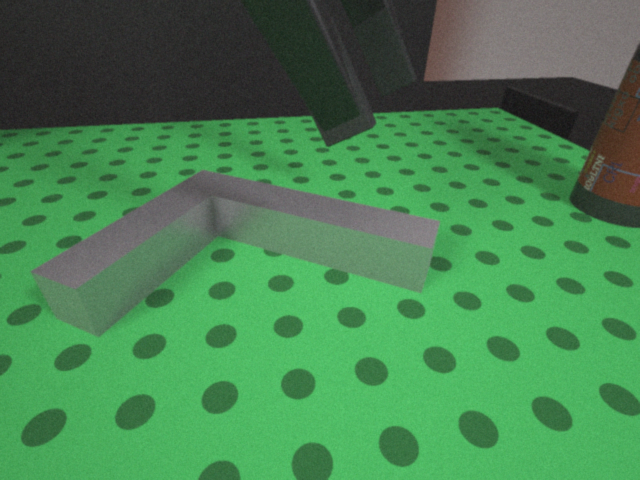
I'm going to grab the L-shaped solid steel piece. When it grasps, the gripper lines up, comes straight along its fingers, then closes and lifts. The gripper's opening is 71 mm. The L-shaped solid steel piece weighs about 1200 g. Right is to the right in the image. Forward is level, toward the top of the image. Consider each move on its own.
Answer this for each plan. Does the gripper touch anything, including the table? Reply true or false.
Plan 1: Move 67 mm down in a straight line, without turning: false
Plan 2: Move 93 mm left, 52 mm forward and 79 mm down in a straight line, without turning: true
